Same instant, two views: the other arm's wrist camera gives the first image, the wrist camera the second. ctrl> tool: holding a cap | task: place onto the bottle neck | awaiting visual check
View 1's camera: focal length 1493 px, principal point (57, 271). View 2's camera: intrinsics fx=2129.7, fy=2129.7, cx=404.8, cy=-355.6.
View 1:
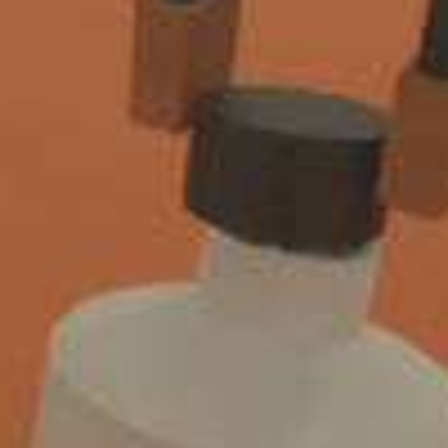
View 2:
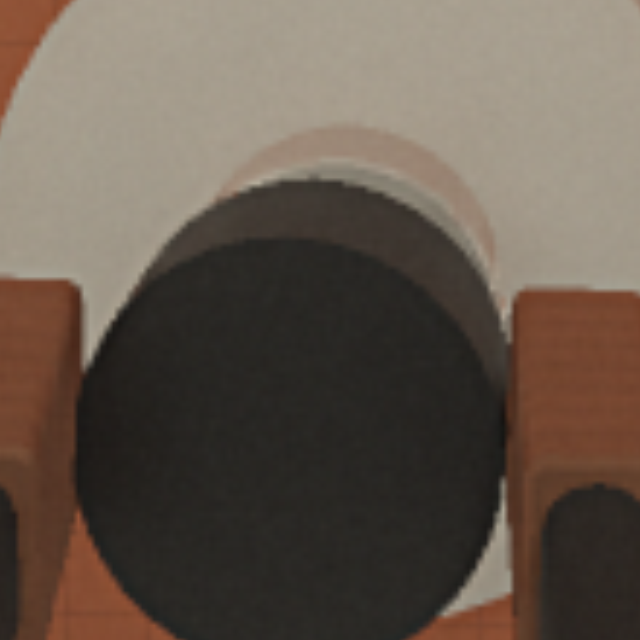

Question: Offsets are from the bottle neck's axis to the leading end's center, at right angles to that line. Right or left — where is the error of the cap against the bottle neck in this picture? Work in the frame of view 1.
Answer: Left
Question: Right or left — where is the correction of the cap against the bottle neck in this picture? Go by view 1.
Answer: Right
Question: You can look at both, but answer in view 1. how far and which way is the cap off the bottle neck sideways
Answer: 2.2 mm left
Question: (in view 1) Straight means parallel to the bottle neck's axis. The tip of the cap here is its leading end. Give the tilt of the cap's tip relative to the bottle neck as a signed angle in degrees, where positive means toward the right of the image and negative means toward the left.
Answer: +3°
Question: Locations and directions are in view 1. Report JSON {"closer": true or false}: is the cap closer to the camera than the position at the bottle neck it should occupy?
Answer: {"closer": true}
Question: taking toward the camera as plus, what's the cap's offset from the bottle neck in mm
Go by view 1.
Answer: +2.1 mm
